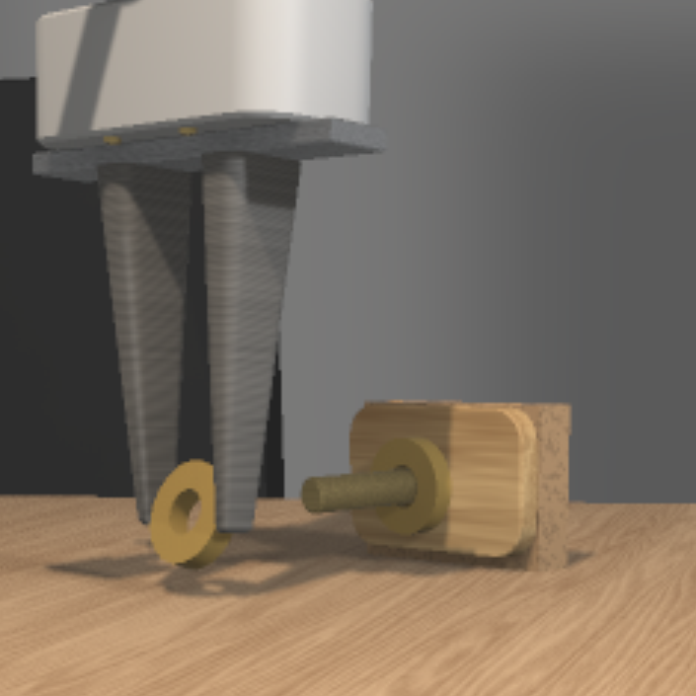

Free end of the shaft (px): (310, 495)
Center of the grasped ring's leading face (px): (203, 519)
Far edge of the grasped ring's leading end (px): (169, 521)
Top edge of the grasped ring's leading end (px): (211, 468)
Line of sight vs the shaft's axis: 48°
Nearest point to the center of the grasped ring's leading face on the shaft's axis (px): (202, 506)
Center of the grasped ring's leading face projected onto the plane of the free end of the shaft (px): (311, 508)
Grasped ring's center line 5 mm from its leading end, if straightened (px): (190, 520)
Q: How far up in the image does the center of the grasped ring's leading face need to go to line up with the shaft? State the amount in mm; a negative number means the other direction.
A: 4
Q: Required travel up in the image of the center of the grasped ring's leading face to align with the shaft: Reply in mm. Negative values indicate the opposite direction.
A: 4
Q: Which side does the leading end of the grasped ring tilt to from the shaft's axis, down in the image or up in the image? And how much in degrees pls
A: 21° down
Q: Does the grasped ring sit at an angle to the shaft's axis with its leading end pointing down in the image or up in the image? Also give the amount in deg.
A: 21° down
